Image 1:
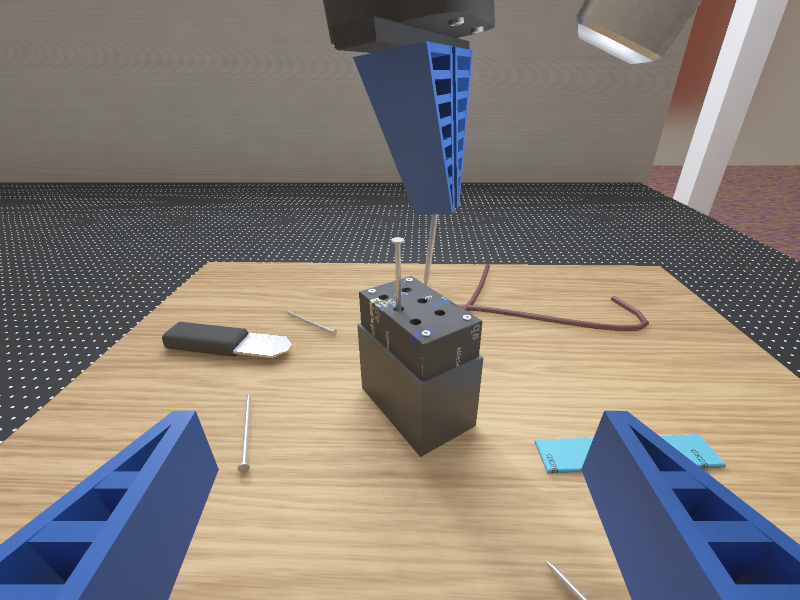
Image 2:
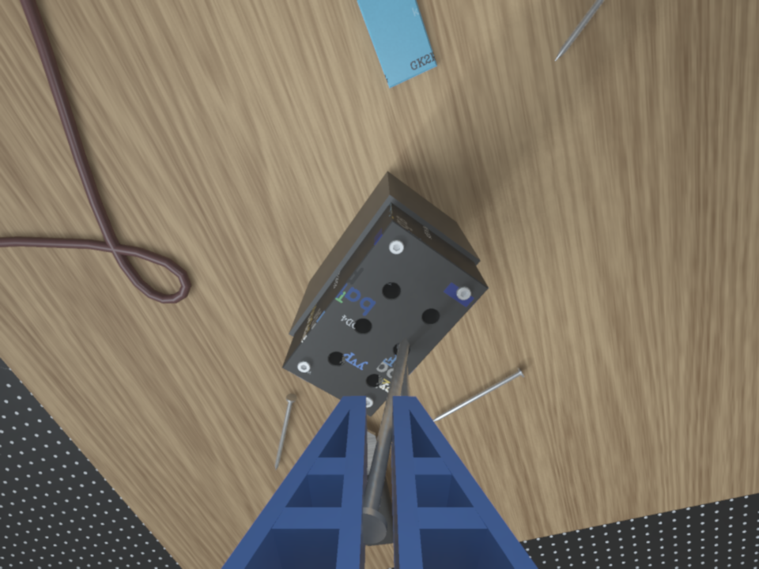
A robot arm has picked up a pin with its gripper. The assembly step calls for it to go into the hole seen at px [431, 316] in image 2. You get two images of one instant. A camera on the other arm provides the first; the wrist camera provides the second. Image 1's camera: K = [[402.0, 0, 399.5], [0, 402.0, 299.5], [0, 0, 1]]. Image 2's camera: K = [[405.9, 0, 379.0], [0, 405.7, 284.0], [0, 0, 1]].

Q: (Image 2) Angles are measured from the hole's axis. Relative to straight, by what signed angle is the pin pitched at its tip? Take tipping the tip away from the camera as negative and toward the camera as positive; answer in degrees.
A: -5°
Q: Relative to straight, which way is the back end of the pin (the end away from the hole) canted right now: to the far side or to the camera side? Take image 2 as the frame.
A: Camera side
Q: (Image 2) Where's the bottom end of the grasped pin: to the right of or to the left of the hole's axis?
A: left
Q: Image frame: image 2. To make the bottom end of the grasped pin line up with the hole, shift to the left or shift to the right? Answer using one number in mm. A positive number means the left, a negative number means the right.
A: -8.3
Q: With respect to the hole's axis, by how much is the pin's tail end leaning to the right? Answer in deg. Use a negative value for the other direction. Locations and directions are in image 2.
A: -8
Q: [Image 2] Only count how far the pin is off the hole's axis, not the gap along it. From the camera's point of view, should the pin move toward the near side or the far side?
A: Toward the far side.
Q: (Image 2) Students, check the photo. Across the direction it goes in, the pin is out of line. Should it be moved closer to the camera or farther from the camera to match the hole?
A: Farther
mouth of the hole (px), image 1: (415, 321)
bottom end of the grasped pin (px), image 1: (425, 286)
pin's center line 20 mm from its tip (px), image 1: (430, 247)
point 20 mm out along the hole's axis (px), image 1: (415, 285)
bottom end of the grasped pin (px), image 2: (405, 337)
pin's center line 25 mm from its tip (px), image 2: (394, 392)
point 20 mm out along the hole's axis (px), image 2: (439, 353)
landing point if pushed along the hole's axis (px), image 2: (403, 311)
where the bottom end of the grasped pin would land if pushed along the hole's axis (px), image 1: (424, 313)
